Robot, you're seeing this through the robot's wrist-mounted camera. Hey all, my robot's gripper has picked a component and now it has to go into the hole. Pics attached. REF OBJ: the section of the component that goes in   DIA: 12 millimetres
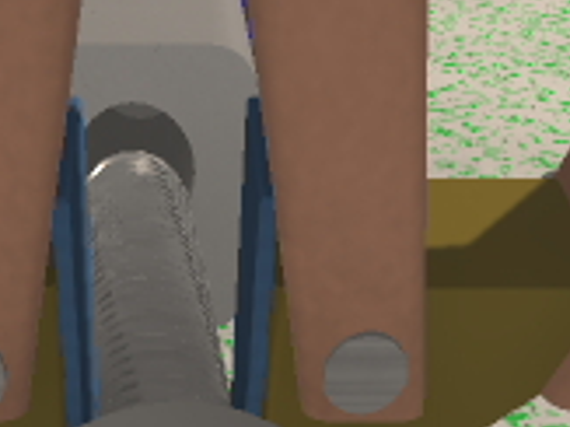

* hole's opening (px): [133, 173]
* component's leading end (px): [133, 212]
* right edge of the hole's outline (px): [194, 178]
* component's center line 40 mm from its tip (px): [153, 392]
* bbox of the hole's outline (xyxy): [72, 102, 194, 237]
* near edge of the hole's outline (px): [137, 102]
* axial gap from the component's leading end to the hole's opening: 8.3 mm
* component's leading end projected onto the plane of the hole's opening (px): [134, 185]
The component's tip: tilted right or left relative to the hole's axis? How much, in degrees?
left, 3 deg
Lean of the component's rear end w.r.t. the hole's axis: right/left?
right
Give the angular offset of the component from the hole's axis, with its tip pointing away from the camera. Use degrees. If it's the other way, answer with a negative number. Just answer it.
1
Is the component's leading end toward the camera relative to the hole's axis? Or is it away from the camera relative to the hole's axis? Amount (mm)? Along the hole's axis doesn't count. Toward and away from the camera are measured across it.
away, 1.2 mm
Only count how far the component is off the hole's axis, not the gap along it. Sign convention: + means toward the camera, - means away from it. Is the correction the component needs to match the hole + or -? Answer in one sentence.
The correction is +.
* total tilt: 3 deg
